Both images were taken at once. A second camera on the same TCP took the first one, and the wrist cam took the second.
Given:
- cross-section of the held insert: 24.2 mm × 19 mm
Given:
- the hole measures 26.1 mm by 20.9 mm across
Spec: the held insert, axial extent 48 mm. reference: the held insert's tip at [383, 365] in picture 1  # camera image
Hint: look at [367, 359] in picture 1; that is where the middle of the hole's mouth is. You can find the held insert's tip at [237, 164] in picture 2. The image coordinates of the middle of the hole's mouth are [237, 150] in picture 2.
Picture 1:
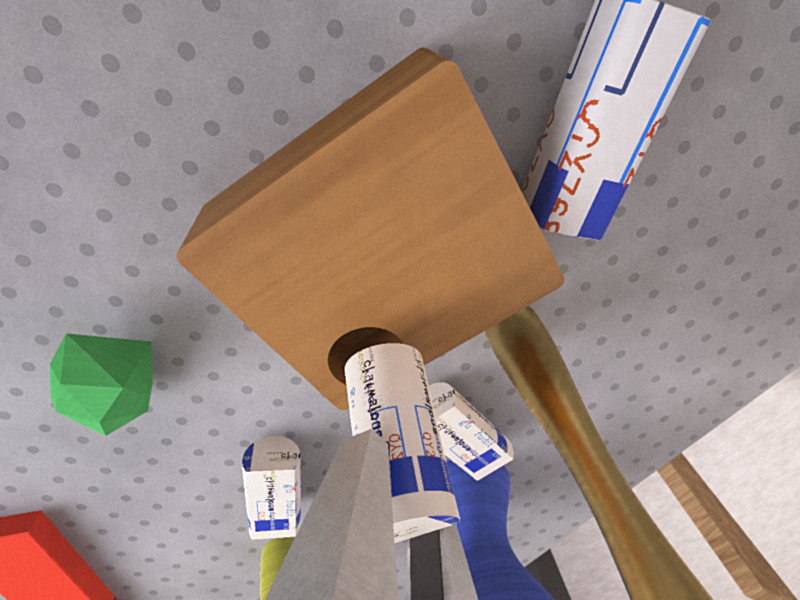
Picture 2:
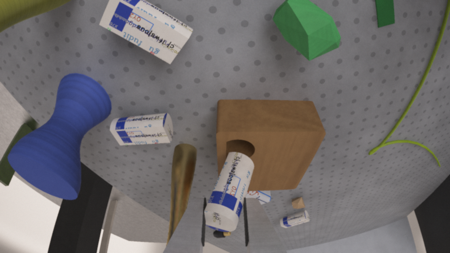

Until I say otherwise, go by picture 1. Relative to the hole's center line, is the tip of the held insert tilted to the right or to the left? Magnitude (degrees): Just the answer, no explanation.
left, 1°
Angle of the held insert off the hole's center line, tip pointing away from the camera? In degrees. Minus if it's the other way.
-19
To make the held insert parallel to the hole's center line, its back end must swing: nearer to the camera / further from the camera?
nearer
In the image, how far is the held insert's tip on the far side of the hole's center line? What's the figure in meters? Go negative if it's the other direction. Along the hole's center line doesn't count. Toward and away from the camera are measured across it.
-0.0031
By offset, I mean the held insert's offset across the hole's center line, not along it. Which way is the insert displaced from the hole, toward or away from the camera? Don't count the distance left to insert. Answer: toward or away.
toward
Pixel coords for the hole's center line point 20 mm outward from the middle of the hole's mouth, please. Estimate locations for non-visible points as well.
[373, 402]
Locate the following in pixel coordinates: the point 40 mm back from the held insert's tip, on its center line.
[407, 496]
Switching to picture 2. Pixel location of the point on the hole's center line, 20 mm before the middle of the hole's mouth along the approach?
[238, 174]
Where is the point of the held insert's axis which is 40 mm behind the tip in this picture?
[220, 210]
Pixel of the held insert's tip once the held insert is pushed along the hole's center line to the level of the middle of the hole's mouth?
[237, 155]
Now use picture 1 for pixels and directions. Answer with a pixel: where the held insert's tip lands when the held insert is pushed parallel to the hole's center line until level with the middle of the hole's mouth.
[381, 349]
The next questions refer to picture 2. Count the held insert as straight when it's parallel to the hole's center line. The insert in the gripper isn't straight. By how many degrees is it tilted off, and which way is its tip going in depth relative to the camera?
10°, tip away from the camera
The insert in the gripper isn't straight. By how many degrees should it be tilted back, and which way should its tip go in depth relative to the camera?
10°, tip toward the camera
